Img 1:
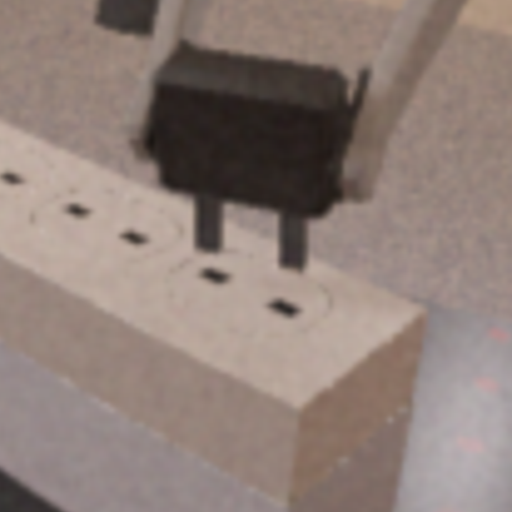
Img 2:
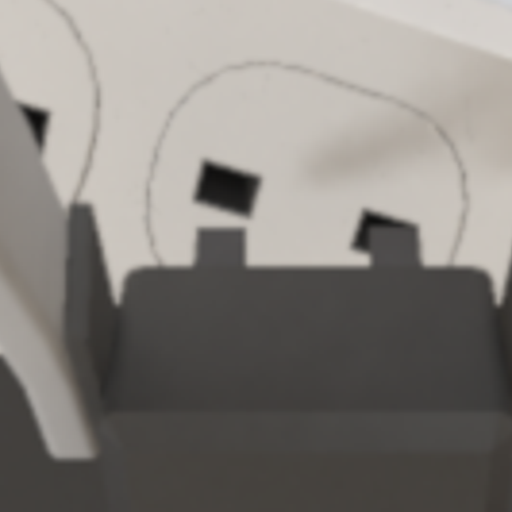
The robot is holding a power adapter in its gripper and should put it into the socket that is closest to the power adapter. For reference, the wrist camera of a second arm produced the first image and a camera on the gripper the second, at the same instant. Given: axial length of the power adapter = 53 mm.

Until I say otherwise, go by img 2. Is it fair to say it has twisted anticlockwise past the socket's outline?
Yes

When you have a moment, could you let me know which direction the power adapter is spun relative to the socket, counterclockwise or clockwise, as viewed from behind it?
Counterclockwise

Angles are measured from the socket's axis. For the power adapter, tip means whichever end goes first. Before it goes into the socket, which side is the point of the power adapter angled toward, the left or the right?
It's angled toward the right.

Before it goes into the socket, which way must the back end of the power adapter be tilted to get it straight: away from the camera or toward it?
The back end must be tilted 8° toward the camera.

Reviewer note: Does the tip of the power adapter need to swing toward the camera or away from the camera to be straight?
The tip needs to swing 8° away from the camera.
